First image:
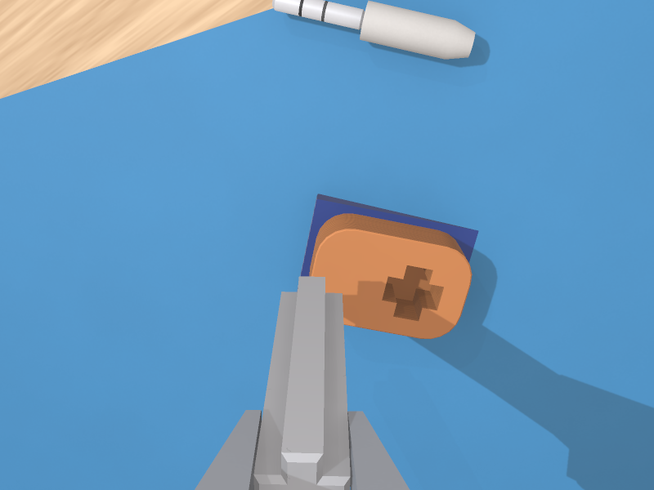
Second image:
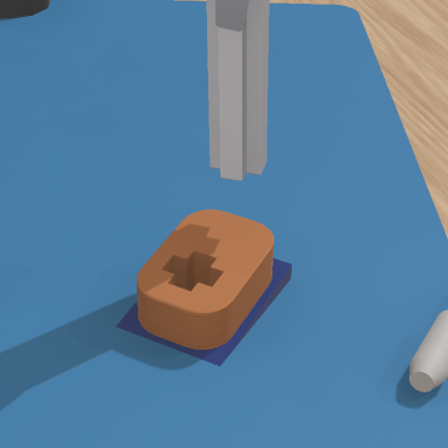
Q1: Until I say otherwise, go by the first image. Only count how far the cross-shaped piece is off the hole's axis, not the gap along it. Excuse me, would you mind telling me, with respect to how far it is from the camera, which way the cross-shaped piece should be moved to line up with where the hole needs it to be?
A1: Farther from the camera
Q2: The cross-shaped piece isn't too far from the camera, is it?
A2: No, it isn't.
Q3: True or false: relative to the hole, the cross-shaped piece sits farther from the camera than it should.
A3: False
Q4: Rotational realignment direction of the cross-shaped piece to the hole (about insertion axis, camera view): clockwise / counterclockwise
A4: clockwise
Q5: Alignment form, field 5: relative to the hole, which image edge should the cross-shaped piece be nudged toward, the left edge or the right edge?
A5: Right edge
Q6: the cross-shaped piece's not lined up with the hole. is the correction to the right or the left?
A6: to the right
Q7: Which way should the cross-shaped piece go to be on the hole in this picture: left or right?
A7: right
